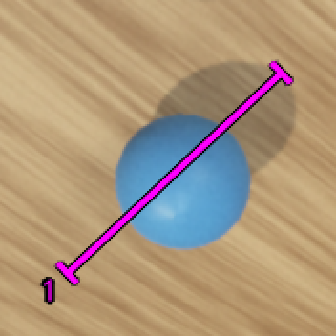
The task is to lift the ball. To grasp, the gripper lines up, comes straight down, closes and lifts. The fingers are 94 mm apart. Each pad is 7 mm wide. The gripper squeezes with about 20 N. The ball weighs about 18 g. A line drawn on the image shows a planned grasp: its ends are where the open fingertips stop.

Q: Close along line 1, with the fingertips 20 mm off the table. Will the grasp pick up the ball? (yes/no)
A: yes
